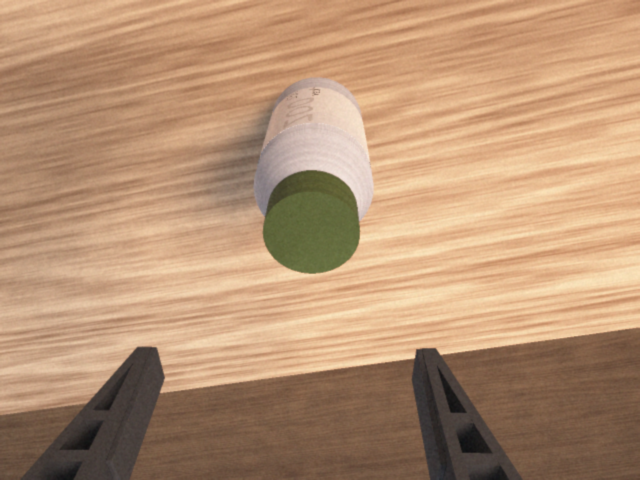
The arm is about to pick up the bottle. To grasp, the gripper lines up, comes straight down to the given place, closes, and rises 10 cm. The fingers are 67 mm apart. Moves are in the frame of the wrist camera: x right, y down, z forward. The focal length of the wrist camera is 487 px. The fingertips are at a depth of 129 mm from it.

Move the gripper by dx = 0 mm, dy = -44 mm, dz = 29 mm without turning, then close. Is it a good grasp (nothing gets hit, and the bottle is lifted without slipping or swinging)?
Yes
